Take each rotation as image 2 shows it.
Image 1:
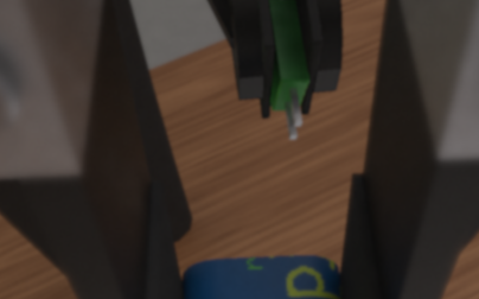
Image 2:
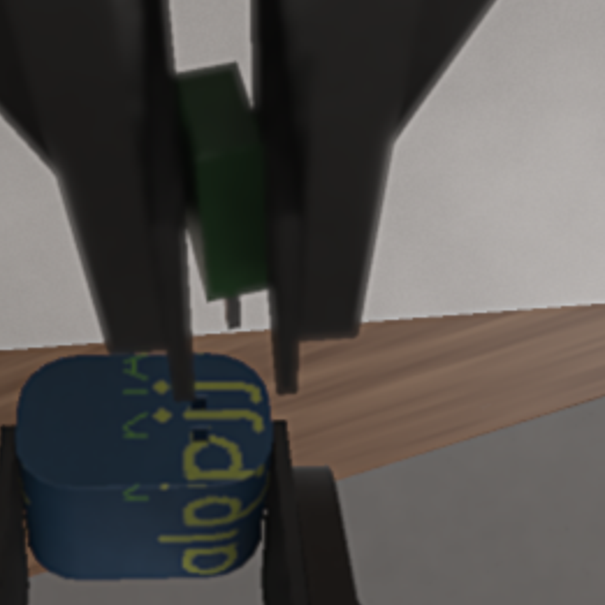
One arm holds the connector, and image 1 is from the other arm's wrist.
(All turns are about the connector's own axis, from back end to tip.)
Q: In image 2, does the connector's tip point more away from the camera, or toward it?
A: Away
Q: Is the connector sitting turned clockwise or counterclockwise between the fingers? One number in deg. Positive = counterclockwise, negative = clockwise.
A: 10
